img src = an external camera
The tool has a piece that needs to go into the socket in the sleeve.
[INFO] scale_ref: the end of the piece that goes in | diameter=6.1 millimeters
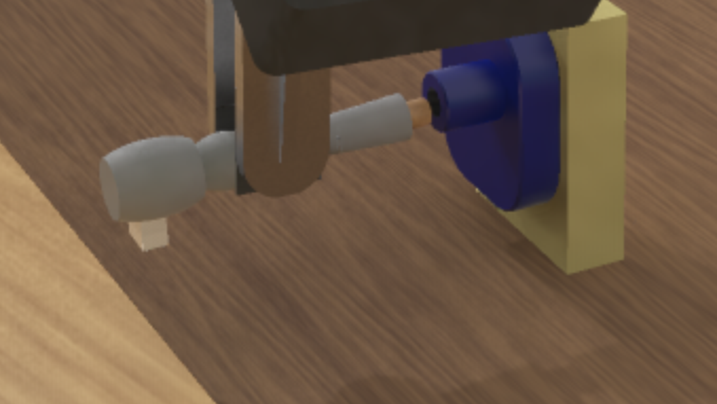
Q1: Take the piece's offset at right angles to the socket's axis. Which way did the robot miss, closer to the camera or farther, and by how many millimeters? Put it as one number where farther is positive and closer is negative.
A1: +1.9 mm
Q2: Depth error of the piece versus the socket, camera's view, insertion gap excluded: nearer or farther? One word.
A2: farther
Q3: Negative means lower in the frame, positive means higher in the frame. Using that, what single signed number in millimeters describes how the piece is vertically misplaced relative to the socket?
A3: -1.5 mm
